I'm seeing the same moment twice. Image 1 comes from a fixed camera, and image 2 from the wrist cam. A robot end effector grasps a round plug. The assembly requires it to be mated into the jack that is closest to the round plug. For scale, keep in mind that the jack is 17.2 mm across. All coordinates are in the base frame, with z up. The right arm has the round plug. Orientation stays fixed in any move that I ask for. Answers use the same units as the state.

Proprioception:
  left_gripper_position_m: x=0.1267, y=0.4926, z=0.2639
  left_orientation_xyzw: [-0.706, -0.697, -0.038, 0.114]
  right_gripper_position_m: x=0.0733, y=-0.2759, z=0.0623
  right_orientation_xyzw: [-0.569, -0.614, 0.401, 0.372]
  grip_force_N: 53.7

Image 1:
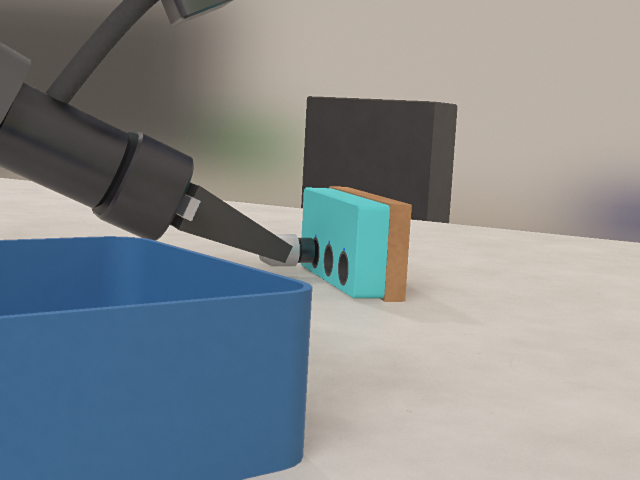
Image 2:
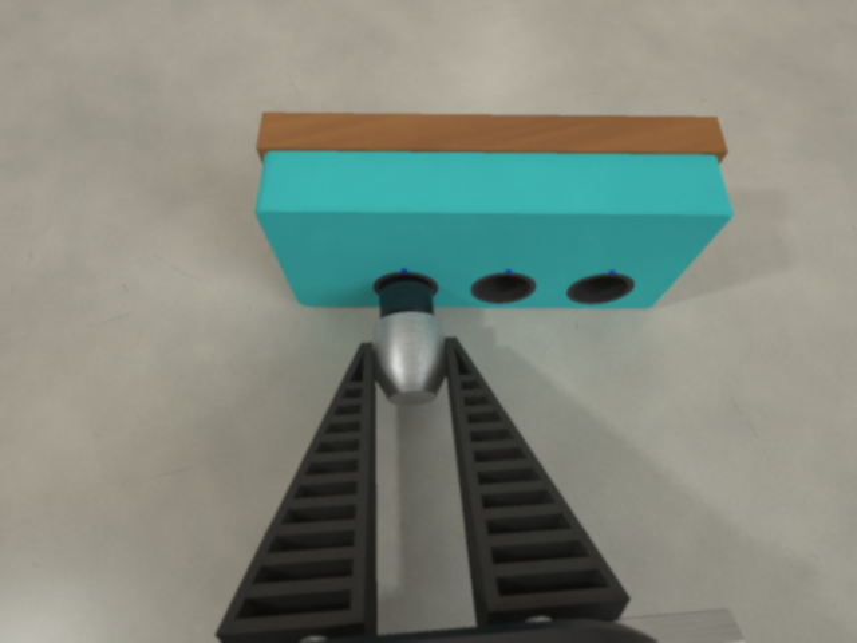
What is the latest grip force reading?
53.7 N
